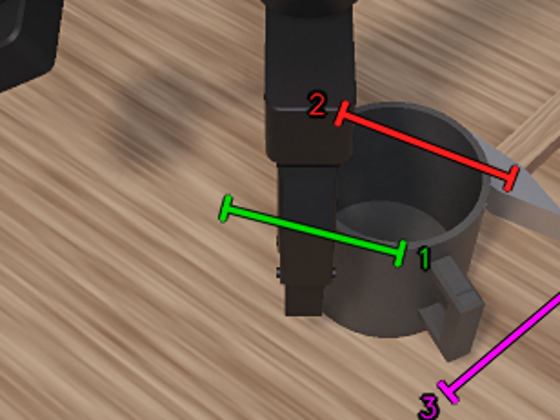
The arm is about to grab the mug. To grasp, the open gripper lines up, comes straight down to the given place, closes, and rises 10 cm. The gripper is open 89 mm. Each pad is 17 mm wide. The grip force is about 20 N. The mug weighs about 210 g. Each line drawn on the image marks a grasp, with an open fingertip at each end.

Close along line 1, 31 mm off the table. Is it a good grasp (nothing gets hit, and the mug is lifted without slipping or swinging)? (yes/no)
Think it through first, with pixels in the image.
Open fingertips: [225, 208] and [400, 253]
Way in: clear.
The fingers overlap it by 49 mm from their tips.
Width at the pads: 7 mm
Once gripped, the pads press on it about 5° from head-on.
Weight: about 210 g
Center of mass: [394, 238], 43 mm horizontally from the middle of where it's gripped
The pads can hold that.
Answer: yes
